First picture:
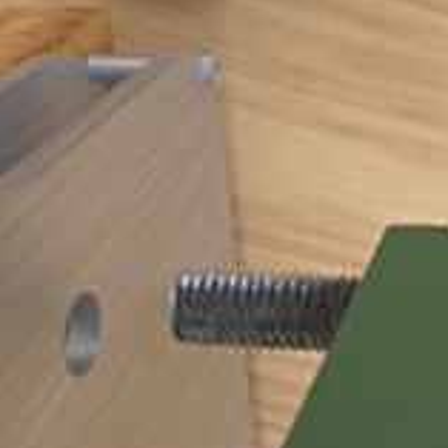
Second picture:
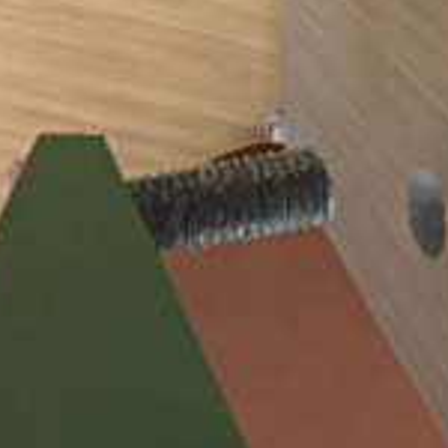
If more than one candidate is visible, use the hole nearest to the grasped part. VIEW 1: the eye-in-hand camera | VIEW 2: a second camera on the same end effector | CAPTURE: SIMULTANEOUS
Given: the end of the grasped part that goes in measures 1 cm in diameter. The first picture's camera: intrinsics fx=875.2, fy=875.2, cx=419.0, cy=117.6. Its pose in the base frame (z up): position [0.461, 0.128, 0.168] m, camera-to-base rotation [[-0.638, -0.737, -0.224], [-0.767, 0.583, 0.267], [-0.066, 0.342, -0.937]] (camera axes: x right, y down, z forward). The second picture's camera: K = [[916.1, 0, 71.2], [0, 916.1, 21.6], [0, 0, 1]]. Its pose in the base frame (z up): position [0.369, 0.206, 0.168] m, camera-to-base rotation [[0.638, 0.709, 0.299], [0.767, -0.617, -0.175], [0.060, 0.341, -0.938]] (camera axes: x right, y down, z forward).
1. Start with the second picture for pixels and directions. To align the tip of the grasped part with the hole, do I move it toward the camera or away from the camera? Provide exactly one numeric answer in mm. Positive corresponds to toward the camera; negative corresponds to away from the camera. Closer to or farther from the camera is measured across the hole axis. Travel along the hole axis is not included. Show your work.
The second picture: tip at [319, 184], hole at [426, 213]
The first picture: tip at [183, 306], hole at [83, 334]
Let g be the gap along the axis, d the offset away from the second picture's camera, and s the offset downward in the second picture
s ≈ -4.0 mm
In the second picture it looks 11.9 mm out along the axis: 0.92 g + 0.39 d + 0.01 s = 11.9
In the first picture it looks -3.9 mm across the axis (down is positive): -0.92 d - 0.4 s = -3.9
Solving: g = 10.4 mm, d = 6.0 mm
Answer: 6.0
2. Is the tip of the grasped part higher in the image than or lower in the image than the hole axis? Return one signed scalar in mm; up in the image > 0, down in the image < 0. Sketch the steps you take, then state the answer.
Tip at [319, 184], hole at [426, 213]
Gap along the axis ≈ 10.4 mm
Pushed straight in, it lands at [401, 180]
Its miss has a component of 34.1 px up in the image
Scale that way ≈ 8.49 px/mm
Offset = 34.1 / 8.49 = 4.0 mm
Answer: 4.0
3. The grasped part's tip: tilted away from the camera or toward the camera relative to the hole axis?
Away
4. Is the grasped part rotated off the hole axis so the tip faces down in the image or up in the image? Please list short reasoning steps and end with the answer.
Tip at [319, 184]
20 mm back along its center line: [164, 212]
If it were straight, that would be at [158, 192]
The difference has a component of 20.2 px down in the image
At about 8.4 px/mm, that's 20.2 / 8.4 = 2.4 mm
Its back end leans asin(2.4 / 20) = 7° that way, so its tip points up in the image
Answer: Up
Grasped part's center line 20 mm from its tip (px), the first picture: [328, 313]
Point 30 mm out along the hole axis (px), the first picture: [321, 339]
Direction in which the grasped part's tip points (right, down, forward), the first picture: [-0.98, 0.00, 0.21]
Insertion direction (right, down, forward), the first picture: [-1.00, 0.00, 0.07]
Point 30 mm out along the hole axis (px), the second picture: [171, 226]
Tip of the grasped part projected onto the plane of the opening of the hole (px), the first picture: [107, 304]
